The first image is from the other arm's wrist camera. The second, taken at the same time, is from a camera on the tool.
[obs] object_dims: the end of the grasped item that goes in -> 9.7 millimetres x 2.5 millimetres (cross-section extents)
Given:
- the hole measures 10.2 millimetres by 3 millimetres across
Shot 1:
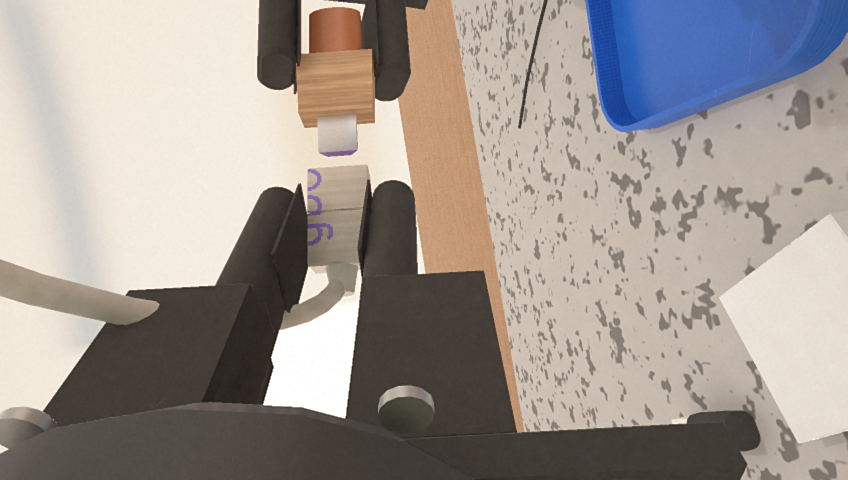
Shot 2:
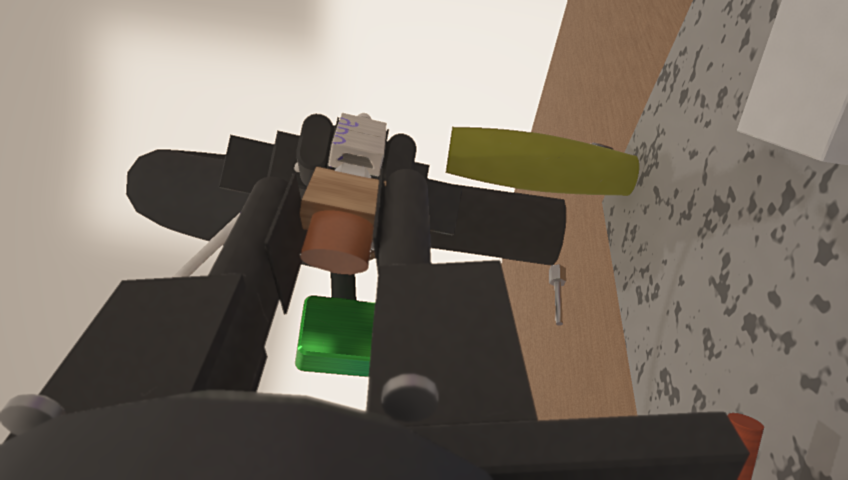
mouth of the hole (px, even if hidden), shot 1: [339, 172]
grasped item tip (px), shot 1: [338, 153]
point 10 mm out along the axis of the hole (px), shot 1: [338, 135]
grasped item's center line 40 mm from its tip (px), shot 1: [334, 20]
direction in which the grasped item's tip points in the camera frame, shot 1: [0.08, 0.94, -0.32]
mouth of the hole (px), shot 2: [355, 160]
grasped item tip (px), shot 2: [354, 169]
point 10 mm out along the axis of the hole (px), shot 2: [352, 177]
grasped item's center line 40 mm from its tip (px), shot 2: [336, 256]
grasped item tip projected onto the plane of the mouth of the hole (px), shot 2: [355, 161]
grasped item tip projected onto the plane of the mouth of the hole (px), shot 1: [339, 172]

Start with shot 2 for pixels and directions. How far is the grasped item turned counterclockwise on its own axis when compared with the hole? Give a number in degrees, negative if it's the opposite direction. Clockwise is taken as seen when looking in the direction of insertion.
0

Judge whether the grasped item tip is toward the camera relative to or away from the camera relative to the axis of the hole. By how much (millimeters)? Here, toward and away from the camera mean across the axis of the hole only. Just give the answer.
away, 0.2 mm

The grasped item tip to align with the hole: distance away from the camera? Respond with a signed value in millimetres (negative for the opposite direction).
-0.2
